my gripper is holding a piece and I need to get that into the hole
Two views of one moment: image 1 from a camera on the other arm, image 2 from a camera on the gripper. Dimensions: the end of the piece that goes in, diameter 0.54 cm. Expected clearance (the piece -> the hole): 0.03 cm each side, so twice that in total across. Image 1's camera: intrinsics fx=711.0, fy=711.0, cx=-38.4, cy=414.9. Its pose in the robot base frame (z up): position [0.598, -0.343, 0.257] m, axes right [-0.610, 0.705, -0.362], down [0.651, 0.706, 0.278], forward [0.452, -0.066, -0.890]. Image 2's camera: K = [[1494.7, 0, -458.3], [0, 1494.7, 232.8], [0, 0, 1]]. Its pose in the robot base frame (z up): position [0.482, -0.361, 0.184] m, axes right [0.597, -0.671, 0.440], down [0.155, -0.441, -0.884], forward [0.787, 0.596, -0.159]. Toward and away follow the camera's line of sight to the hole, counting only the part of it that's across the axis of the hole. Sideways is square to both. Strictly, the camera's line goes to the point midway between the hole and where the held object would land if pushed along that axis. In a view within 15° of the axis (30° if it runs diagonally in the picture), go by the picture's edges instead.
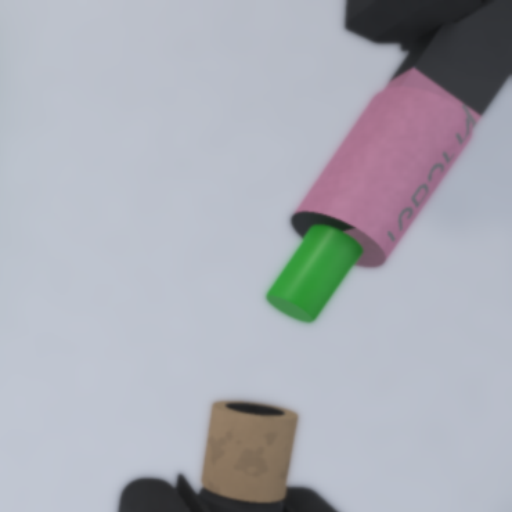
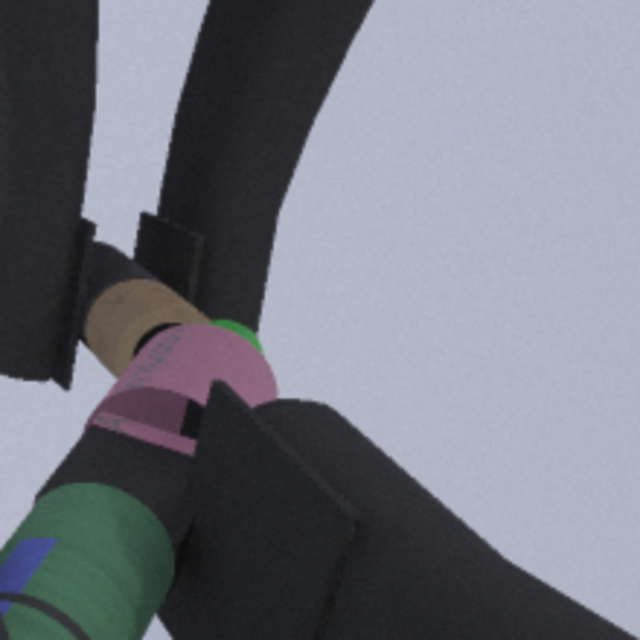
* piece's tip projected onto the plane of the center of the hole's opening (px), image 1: [270, 417]
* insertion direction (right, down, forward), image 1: [-0.06, 0.97, 0.24]
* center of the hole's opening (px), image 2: [169, 357]
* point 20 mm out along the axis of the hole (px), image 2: [264, 443]
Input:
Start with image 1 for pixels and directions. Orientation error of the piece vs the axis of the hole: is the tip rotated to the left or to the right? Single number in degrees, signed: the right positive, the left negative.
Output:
-24
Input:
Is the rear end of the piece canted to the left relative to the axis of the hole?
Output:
no
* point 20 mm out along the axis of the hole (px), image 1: [286, 215]
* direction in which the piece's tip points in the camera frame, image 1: [-0.54, 0.83, 0.09]
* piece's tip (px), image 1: [288, 309]
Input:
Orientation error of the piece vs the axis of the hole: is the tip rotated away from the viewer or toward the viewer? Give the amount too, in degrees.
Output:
toward, 20°
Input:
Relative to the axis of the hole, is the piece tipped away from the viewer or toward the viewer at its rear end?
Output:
away
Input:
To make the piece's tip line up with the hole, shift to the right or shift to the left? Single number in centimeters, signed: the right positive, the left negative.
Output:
-0.16
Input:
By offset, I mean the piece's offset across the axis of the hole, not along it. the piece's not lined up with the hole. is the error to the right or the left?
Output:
to the right
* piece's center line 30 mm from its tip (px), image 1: [474, 40]
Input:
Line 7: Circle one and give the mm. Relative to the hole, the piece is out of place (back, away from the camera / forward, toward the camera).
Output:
Forward, toward the camera, 3.5 mm
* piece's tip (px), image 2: [226, 353]
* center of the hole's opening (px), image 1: [254, 409]
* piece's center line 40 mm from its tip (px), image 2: [74, 586]
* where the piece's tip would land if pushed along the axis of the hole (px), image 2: [177, 313]
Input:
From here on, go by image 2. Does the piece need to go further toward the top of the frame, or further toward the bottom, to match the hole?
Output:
Further toward the bottom
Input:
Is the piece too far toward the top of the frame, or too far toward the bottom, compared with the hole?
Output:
Too far toward the top
